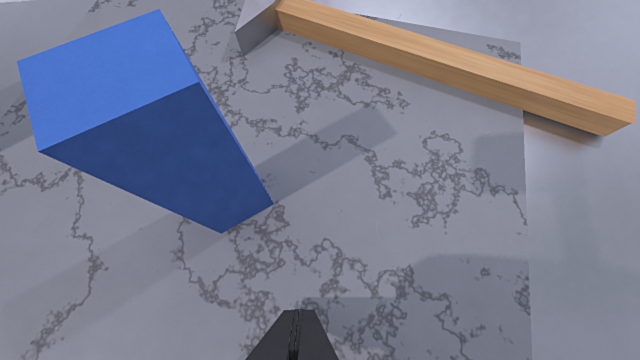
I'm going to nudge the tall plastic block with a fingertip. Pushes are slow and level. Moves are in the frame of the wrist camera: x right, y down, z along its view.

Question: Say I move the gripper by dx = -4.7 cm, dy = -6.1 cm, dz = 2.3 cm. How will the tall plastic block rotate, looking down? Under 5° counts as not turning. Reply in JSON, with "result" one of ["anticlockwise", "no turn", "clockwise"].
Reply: {"result": "clockwise"}

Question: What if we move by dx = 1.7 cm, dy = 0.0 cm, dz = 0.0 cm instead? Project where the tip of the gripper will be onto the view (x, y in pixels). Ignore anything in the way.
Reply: (335, 317)

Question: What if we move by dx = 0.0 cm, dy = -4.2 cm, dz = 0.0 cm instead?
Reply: (299, 231)

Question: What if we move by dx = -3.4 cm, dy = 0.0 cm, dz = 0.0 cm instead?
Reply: (229, 317)
